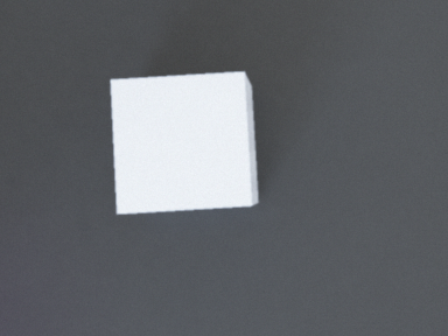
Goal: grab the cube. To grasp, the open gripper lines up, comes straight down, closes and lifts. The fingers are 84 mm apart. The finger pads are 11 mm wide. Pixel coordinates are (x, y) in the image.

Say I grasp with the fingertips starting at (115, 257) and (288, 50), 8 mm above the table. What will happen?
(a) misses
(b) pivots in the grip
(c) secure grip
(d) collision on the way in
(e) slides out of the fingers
c
